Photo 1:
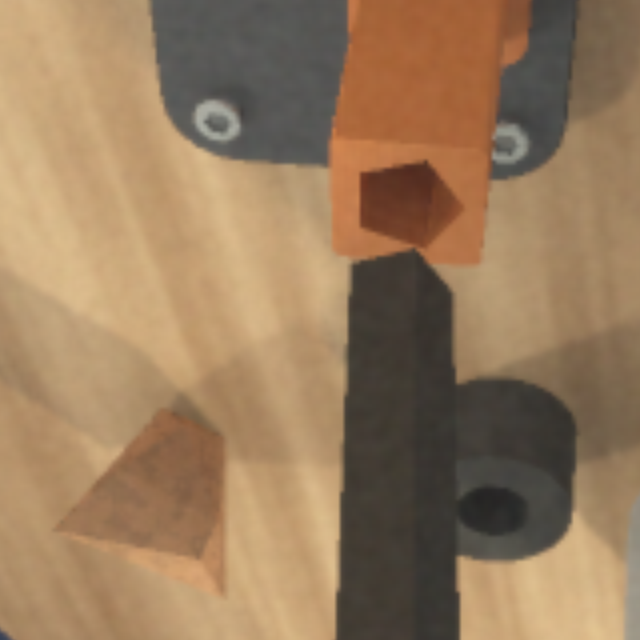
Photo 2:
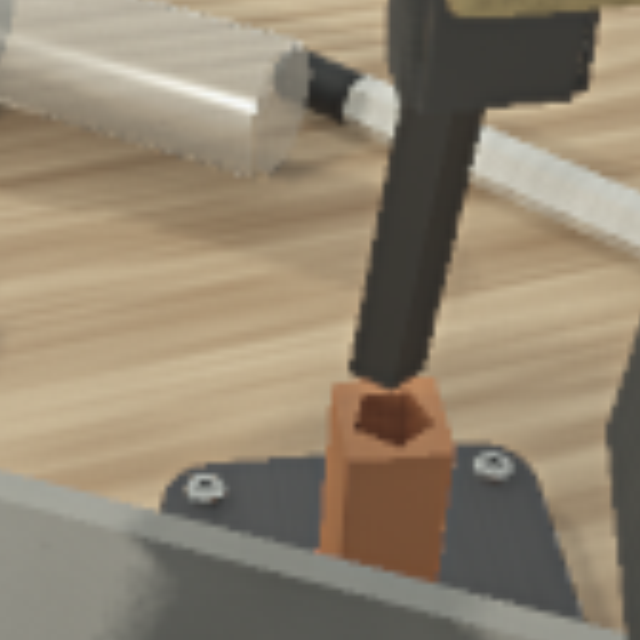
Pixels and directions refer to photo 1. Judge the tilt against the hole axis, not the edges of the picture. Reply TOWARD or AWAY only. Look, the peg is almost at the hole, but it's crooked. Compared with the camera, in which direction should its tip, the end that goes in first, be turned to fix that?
TOWARD
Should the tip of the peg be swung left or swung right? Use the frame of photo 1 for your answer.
It should be swung right.
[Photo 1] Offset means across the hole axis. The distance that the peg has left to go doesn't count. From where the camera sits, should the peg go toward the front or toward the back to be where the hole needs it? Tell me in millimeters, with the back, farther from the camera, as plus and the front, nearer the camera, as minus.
-1.4 mm
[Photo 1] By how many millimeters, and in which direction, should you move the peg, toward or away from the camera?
1.4 mm toward the camera
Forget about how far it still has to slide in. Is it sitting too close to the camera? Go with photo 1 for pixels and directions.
No
